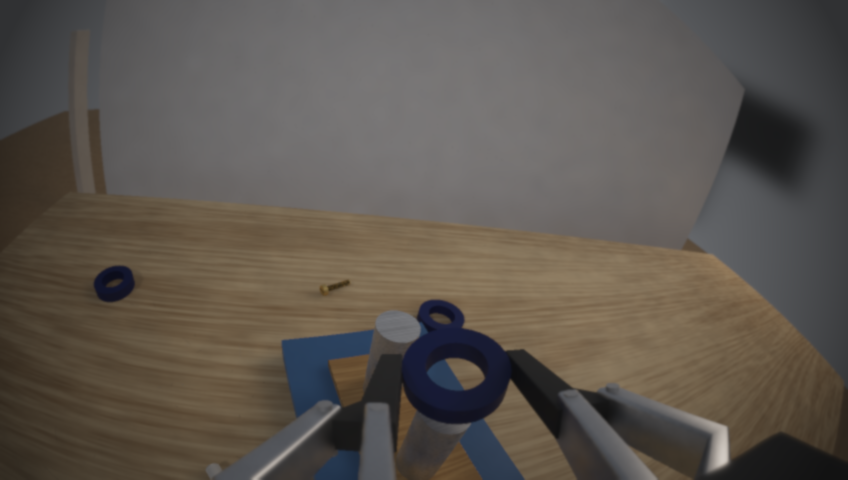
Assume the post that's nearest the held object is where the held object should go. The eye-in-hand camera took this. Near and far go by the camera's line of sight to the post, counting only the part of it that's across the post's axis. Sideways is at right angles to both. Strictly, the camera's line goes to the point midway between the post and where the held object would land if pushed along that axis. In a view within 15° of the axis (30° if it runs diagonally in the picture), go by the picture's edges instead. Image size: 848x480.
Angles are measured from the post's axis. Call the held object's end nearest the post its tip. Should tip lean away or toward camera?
toward

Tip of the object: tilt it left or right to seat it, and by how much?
Left by 11.3°

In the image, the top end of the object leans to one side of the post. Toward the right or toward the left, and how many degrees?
Toward the left, 11.3°

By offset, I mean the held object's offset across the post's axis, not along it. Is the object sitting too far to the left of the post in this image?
Yes

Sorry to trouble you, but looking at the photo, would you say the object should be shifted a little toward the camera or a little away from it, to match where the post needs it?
toward

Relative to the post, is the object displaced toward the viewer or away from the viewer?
Away from the viewer
